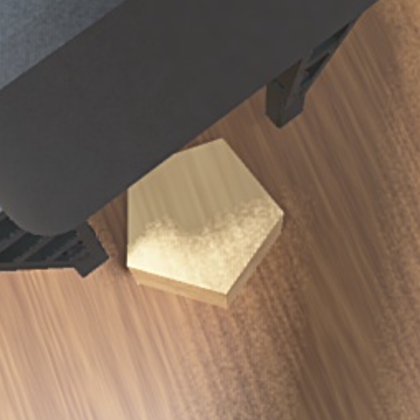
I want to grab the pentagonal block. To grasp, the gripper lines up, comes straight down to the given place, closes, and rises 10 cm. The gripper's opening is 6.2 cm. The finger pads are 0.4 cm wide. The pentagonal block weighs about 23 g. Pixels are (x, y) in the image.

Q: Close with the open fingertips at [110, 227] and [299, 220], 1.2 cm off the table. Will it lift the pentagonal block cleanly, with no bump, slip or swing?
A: Yes
